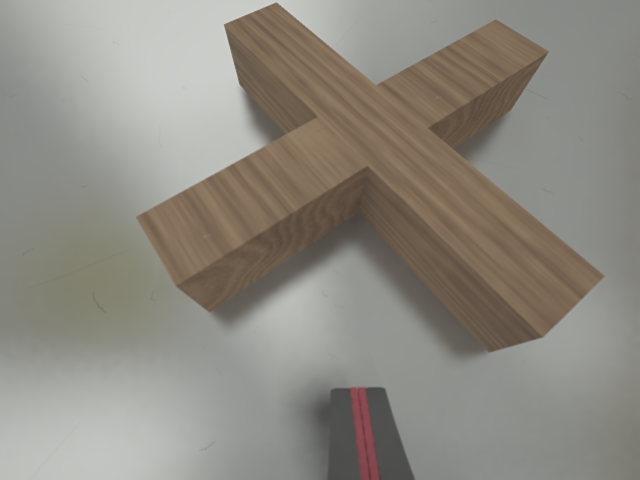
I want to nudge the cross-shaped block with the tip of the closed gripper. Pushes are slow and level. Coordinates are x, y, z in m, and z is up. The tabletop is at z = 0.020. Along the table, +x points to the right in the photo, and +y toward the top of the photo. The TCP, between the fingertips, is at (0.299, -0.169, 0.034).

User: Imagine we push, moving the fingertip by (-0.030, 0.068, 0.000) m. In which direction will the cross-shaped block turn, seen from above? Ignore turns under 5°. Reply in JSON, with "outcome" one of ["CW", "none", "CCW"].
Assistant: {"outcome": "CW"}

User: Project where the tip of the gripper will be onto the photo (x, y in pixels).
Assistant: (268, 190)

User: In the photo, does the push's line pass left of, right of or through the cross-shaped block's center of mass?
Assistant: Left of it
